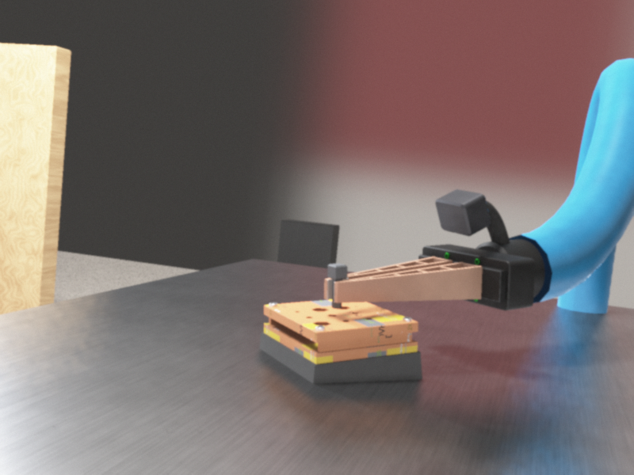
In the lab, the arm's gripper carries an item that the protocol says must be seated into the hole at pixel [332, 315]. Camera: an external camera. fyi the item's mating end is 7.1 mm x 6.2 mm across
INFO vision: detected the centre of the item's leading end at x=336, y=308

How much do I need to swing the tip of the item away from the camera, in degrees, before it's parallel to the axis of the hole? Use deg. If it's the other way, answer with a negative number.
0

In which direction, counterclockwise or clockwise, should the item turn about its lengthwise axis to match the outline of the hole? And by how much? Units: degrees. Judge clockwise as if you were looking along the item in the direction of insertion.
Unclear from this view: probably between 37° clockwise and 9° counterclockwise. I'd look again from closer, or from another side.

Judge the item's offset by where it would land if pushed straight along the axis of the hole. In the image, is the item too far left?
No

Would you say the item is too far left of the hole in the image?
No

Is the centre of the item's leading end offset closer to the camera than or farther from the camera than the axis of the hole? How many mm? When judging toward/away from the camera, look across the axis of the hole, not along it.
Can't tell exactly from this view: probably between 9 mm closer and 4 mm farther. A closer look or another angle would help.
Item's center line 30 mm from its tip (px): x=337, y=265
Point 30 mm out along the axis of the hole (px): x=333, y=273
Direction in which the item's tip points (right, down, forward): [-0.01, 0.99, 0.12]
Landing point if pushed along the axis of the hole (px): x=336, y=317
